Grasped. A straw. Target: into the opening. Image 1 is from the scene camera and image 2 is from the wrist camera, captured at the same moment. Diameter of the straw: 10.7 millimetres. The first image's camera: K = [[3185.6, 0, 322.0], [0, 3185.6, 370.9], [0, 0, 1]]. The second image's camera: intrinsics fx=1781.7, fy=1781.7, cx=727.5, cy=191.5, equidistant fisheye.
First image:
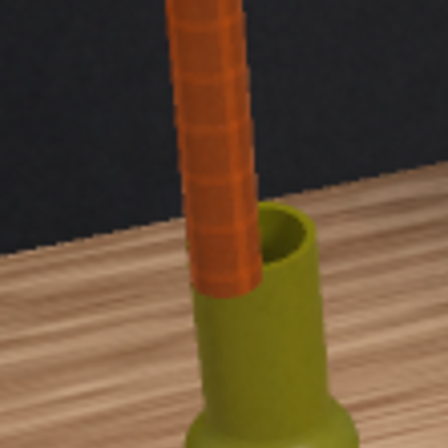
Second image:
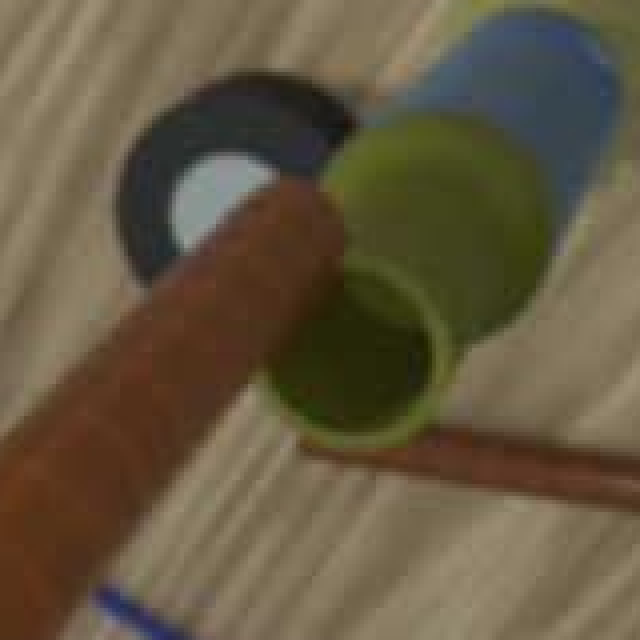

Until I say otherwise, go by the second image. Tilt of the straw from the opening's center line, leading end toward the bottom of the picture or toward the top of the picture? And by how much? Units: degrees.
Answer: up, 1 degree

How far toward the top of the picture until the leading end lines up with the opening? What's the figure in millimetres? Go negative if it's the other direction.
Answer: -11.2

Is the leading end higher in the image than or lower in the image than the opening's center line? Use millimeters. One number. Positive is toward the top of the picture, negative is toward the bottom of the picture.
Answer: +11.2

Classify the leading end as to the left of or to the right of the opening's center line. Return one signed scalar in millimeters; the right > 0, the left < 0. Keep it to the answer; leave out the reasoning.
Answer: -4.4

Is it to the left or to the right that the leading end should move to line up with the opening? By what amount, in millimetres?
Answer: right, 4.4 mm

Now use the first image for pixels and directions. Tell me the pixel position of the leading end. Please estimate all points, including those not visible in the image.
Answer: (226,278)

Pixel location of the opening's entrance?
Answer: (251,236)

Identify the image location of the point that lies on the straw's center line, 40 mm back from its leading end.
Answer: (206,37)

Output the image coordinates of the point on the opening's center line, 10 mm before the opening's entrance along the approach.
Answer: (245,179)

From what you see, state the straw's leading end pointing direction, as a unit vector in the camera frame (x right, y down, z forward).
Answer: [0.05, 0.83, 0.56]

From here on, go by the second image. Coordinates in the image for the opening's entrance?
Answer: (346,351)

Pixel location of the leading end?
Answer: (290,234)

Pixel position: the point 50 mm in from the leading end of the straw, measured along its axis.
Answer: (85,467)

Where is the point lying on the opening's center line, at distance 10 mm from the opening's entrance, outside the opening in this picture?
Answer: (318,391)

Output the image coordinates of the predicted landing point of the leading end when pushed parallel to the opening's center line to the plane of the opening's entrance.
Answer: (291,234)

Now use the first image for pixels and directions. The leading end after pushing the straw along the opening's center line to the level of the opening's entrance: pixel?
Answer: (226,280)
